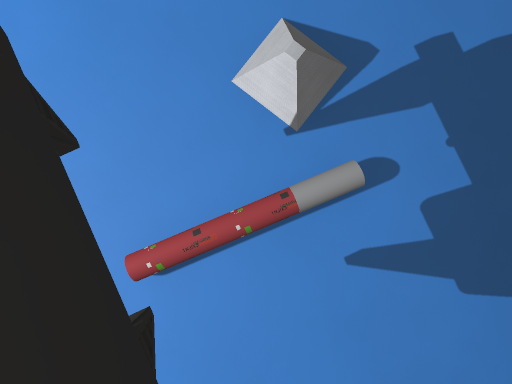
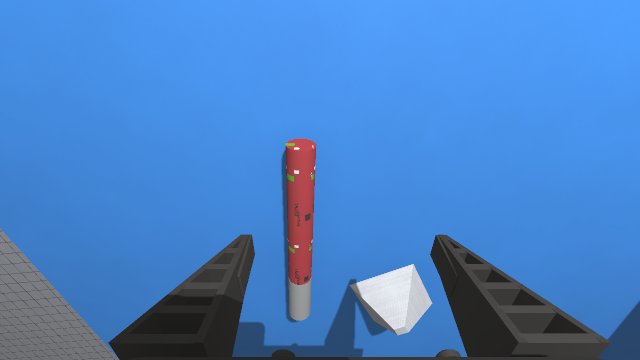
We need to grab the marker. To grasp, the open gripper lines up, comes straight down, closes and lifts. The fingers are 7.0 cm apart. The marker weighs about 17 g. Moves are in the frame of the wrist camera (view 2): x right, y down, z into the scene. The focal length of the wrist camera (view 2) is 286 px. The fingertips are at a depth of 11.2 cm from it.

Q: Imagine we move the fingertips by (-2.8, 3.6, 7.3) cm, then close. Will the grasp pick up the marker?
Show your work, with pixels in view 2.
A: Open fingertips: (236, 275) and (345, 275)
Their height above the table: 1.9 cm
Way in: clear.
Between the pads: nothing. They close 0.3 cm short of it.
Answer: No
